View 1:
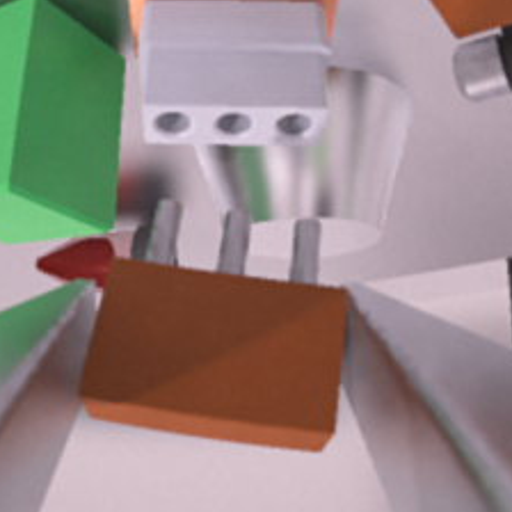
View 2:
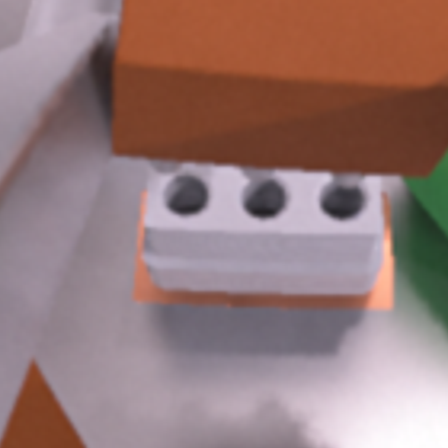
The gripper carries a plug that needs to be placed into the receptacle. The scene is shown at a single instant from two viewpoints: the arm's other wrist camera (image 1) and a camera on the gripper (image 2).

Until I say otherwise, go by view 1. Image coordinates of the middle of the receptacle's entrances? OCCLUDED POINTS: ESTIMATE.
(234, 126)

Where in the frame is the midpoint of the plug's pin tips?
(239, 216)

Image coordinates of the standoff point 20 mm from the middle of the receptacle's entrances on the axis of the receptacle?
(234, 213)

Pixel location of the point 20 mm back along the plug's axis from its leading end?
(222, 321)

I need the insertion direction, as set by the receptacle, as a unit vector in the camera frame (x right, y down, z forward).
[0.03, -0.77, 0.64]

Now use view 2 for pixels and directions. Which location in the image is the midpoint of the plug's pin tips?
(257, 165)

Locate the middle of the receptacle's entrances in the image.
(263, 196)

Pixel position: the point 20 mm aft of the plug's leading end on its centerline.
(280, 100)

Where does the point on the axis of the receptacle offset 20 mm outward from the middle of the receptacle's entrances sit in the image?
(263, 144)

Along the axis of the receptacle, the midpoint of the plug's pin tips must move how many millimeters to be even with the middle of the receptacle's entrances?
23.5 mm

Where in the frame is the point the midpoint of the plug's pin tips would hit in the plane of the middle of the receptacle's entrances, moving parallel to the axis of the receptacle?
(258, 224)

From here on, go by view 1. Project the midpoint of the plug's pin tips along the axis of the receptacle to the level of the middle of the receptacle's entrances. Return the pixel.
(237, 111)

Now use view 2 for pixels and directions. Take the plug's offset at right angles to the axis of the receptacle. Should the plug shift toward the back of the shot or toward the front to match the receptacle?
Toward the back

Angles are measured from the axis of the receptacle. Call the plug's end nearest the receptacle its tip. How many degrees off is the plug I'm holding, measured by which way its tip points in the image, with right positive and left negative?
-8°

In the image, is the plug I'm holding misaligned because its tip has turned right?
No

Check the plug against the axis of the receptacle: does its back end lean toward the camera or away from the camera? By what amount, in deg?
0 deg

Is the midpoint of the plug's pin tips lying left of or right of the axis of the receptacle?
left

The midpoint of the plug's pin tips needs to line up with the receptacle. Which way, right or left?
right
